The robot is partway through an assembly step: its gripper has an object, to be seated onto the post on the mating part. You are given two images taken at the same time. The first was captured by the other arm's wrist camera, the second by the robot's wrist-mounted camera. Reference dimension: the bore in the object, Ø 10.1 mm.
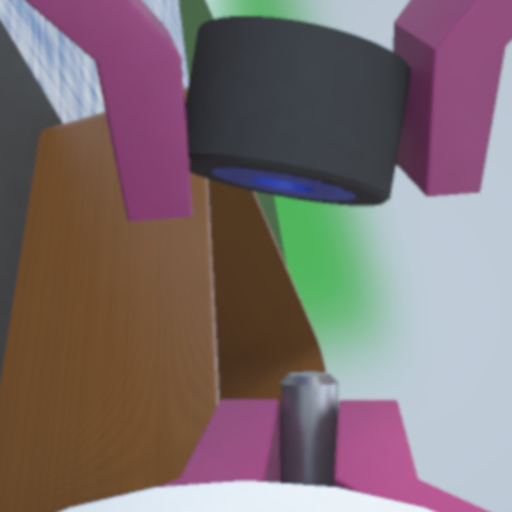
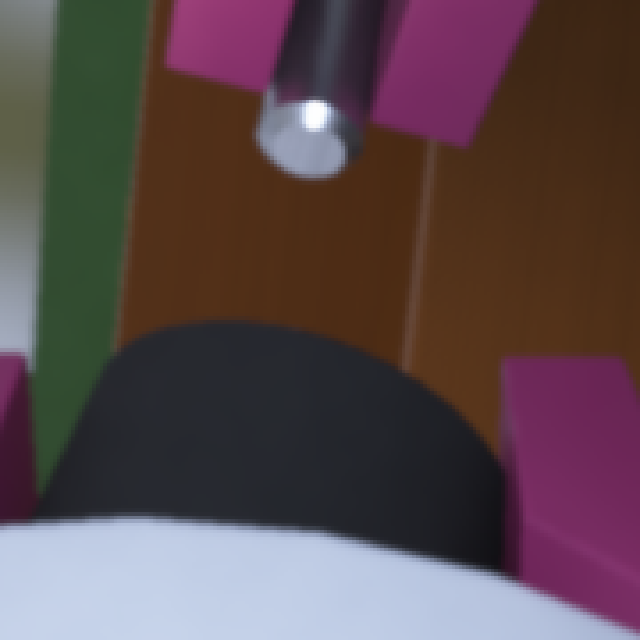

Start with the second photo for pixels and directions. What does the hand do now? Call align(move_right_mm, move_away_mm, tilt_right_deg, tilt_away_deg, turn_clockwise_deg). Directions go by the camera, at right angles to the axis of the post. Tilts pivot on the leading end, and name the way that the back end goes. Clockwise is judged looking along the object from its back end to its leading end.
align(-3.9, -2.4, 10, -1, 0)

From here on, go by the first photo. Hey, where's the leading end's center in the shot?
x=283, y=185

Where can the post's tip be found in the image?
x=309, y=373

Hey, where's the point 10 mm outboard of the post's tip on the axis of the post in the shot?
x=309, y=309

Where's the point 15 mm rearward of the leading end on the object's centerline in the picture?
x=299, y=90

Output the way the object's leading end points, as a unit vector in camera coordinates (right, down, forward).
[-0.17, 0.99, -0.01]

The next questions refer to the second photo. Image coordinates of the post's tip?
x=308, y=151

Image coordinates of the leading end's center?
x=303, y=458

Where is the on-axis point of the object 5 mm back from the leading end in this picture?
x=283, y=511

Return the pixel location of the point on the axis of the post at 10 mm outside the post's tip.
x=292, y=239

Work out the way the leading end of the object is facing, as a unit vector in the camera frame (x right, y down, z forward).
[0.29, -0.71, 0.64]

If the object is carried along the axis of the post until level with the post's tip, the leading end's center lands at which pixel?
x=349, y=177

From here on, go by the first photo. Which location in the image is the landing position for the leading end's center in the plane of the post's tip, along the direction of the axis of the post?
x=283, y=372
